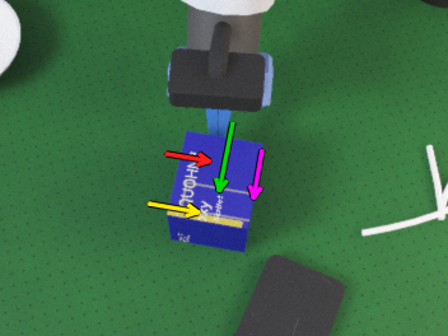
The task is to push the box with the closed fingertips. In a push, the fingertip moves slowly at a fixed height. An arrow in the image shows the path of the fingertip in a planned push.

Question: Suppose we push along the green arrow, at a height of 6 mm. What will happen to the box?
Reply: It slides along with almost no turn.
